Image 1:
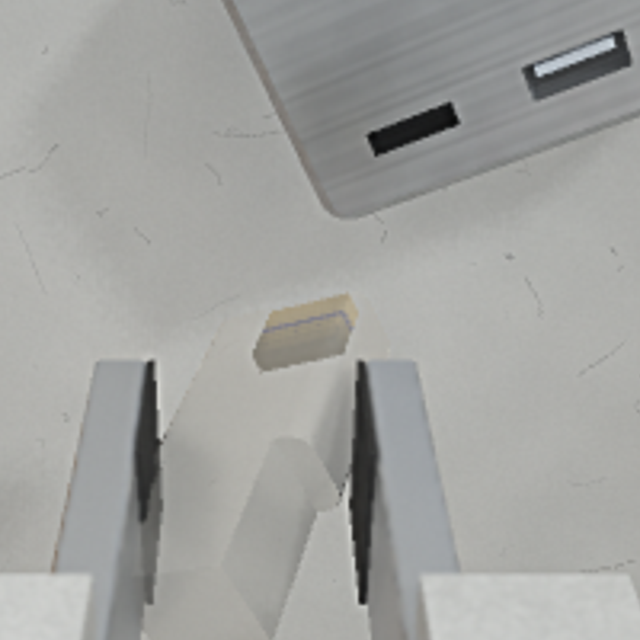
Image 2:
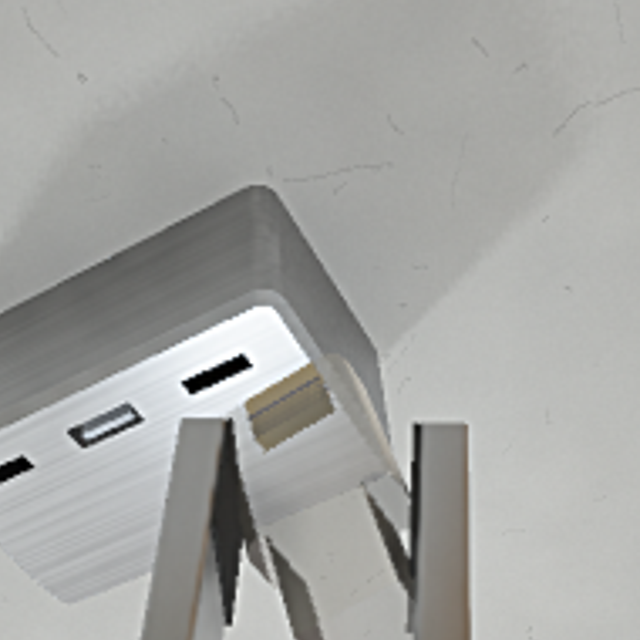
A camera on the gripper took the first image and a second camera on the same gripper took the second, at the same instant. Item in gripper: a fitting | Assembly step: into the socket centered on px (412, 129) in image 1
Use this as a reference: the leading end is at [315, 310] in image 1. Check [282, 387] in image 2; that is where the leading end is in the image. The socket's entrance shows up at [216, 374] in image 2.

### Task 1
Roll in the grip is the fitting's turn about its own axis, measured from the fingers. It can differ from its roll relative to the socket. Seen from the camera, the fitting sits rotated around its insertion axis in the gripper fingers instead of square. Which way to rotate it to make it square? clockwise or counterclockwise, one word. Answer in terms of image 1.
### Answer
clockwise
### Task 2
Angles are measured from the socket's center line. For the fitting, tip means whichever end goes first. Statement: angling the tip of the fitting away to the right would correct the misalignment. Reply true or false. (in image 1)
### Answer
false
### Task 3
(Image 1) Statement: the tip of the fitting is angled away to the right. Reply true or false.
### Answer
true
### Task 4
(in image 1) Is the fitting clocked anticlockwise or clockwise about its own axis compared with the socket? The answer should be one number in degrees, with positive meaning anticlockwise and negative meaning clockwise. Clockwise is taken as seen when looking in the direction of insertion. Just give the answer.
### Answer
0
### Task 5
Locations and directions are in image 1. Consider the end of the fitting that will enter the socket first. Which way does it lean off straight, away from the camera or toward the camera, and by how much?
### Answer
Toward the camera, 5°
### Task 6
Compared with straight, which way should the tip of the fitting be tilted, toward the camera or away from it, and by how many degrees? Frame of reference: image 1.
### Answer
Away from the camera, 5°
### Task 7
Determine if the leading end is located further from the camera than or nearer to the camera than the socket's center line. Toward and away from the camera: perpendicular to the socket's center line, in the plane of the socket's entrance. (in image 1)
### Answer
Further
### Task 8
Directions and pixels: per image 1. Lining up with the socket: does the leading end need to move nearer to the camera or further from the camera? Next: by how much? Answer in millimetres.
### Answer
Nearer, 15.1 mm
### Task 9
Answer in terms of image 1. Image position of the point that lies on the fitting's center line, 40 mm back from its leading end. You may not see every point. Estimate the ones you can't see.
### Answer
[213, 550]
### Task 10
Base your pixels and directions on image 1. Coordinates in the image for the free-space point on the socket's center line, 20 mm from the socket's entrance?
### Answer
[408, 203]
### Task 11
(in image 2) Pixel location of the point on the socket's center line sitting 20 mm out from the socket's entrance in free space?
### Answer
[217, 462]
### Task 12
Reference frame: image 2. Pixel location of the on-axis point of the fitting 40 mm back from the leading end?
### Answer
[350, 587]
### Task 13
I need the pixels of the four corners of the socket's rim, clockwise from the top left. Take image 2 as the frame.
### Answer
[179, 382], [243, 352], [254, 367], [191, 395]
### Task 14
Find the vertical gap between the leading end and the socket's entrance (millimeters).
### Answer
21.2 mm
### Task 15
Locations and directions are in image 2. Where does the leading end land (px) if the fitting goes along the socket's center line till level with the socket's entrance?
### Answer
[276, 294]
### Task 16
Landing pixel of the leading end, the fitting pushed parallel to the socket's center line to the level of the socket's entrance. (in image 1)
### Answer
[329, 226]
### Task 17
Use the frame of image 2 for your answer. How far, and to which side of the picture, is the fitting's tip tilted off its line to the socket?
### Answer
9° to the left
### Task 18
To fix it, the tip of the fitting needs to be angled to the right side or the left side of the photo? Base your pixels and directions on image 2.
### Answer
It needs to be angled to the right side.
